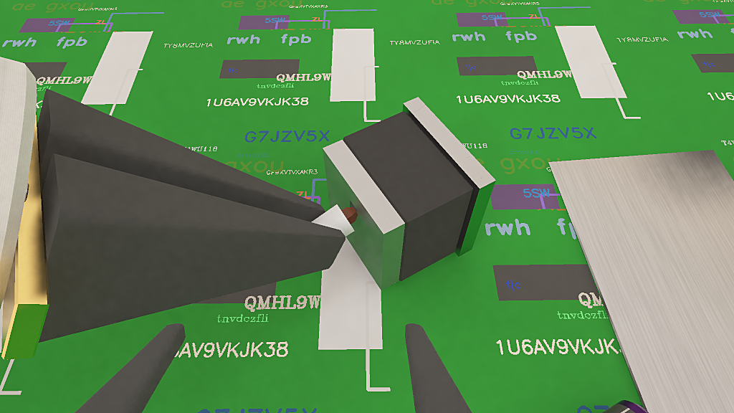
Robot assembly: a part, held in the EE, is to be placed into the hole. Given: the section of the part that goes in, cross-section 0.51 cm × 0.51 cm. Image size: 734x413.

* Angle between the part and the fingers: 54°
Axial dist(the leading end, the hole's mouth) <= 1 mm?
Yes
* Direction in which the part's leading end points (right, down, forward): [0.83, -0.55, 0.05]
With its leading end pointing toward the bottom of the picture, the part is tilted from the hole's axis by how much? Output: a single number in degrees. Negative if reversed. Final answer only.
-8
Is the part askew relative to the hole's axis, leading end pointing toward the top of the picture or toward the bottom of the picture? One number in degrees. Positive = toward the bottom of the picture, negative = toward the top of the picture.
-8
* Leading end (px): (355, 210)
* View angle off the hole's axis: 75°
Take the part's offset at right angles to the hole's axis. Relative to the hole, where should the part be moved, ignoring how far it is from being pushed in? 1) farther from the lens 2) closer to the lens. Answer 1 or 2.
1
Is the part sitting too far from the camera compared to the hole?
No
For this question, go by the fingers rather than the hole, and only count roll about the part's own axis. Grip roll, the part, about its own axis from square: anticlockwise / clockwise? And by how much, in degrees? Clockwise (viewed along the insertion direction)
Hard to tell from this view: probably between 21° clockwise and 18° anticlockwise. A closer look or another angle would help.
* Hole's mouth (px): (353, 208)
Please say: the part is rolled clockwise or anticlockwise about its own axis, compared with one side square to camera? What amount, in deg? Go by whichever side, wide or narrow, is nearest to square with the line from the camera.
Unclear from this view: probably between 17° anticlockwise and 55° anticlockwise. A closer look or another angle would help.
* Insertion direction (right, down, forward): [0.86, -0.42, 0.28]
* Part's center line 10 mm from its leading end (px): (335, 224)
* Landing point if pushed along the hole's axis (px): (356, 210)
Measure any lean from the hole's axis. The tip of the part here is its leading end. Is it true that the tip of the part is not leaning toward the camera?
No
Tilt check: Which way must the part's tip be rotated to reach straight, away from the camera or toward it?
The tip must be rotated 13° away from the camera.
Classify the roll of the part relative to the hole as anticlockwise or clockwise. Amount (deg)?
Hard to tell from this view: somewhere between 26° clockwise and 12° anticlockwise. A closer look or another angle would help.
